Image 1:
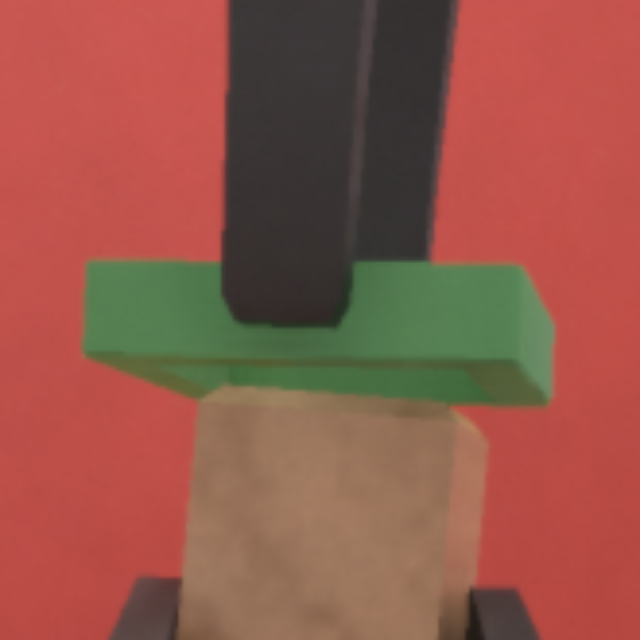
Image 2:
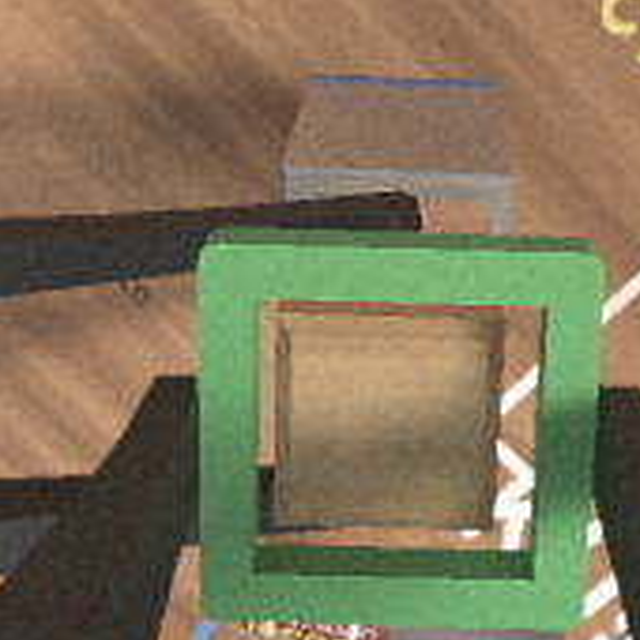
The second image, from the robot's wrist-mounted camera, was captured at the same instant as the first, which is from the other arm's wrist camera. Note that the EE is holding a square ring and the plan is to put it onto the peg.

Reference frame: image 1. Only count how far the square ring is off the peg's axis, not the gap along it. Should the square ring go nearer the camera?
Yes

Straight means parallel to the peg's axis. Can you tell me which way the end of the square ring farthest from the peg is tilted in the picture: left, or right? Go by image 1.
Left

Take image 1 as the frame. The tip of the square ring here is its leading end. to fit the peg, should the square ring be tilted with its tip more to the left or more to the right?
left

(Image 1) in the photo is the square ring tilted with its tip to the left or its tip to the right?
right

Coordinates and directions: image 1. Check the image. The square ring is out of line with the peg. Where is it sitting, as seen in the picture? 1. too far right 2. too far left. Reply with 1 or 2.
2
